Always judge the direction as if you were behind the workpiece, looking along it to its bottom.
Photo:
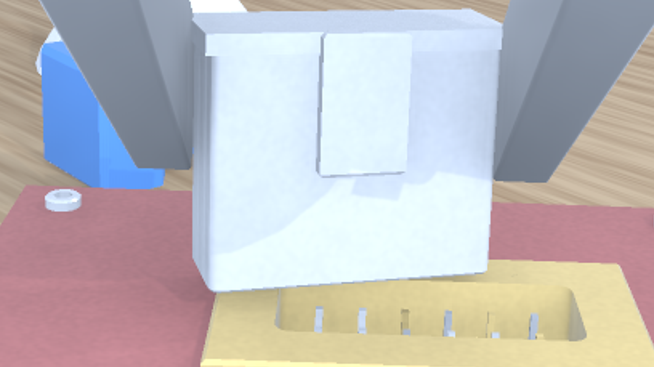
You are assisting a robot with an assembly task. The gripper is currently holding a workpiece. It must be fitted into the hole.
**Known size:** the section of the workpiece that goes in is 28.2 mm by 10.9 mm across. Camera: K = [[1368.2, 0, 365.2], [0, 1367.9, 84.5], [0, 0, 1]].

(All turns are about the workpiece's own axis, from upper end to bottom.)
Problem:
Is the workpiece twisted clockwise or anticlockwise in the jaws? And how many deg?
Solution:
16 degrees anticlockwise
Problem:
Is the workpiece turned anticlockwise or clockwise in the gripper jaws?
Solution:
anticlockwise
